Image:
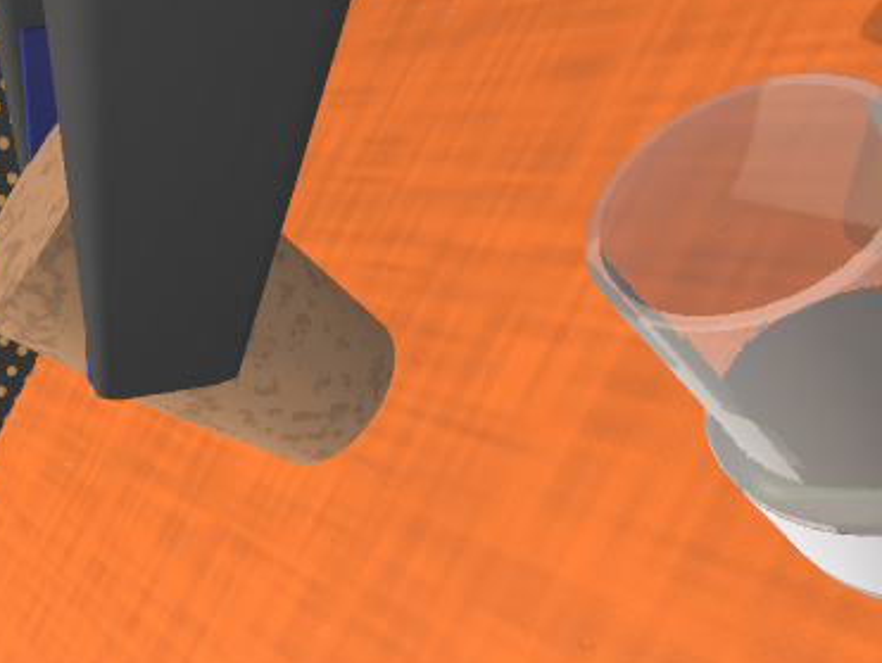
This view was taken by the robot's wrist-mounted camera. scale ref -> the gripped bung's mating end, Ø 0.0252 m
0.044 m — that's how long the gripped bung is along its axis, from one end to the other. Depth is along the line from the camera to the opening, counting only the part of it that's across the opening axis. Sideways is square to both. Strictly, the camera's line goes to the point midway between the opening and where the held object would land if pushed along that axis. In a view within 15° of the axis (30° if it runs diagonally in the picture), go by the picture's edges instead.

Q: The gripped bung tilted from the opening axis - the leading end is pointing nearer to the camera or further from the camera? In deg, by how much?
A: 9° nearer
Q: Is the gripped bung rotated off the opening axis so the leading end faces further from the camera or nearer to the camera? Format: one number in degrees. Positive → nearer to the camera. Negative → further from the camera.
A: 9
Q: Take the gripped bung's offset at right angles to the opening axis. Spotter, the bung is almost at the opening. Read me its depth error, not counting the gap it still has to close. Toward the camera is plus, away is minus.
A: -14 mm
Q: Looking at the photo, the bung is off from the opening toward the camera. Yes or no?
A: No
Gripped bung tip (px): (330, 389)
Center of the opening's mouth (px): (735, 199)
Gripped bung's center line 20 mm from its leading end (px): (207, 314)
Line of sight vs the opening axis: 38°
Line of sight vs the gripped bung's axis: 55°
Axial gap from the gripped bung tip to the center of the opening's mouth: 6 mm
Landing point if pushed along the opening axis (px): (356, 407)
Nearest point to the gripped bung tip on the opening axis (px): (716, 168)
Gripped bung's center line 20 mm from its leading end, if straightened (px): (223, 318)
